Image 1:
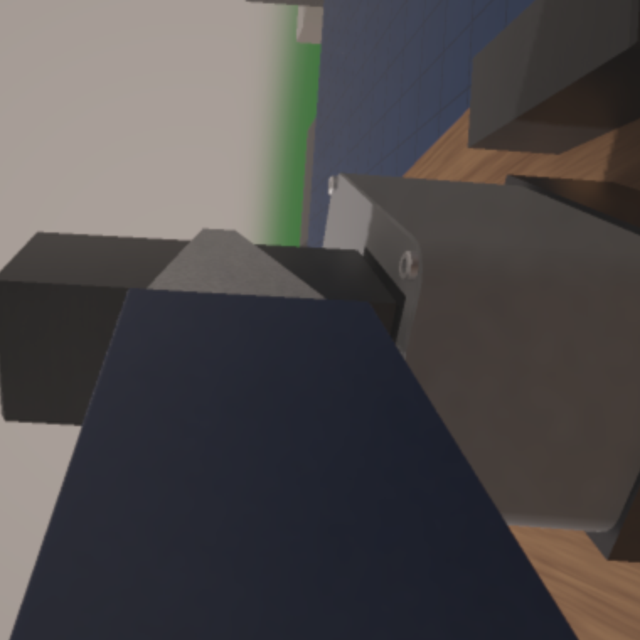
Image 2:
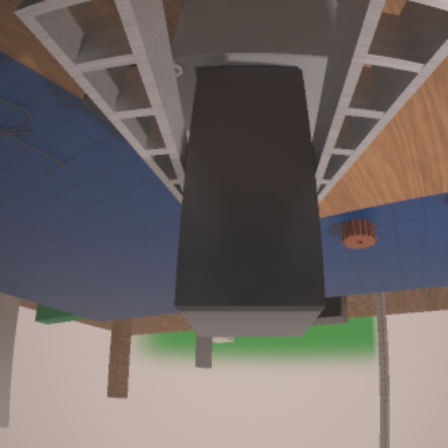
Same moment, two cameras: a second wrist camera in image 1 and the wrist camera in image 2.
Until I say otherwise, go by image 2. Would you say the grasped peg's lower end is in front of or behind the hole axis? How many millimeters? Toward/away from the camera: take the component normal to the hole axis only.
in front, 0.5 mm
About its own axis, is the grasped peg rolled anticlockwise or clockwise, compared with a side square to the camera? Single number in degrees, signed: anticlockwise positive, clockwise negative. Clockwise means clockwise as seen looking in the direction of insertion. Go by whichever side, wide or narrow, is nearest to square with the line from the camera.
0
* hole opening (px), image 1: (369, 336)
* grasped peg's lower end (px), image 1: (366, 340)
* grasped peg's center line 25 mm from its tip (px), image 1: (275, 335)
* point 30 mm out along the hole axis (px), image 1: (258, 328)
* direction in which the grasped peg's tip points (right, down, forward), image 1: [1.00, 0.06, -0.01]
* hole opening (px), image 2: (247, 100)
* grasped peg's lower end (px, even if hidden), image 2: (250, 100)
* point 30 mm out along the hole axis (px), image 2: (245, 153)
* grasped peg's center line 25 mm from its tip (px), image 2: (250, 143)
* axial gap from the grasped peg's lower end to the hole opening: 0.5 mm
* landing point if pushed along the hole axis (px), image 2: (250, 99)
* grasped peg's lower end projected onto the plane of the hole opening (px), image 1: (368, 340)
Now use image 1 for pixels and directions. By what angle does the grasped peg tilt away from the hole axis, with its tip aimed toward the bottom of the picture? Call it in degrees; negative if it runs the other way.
-1
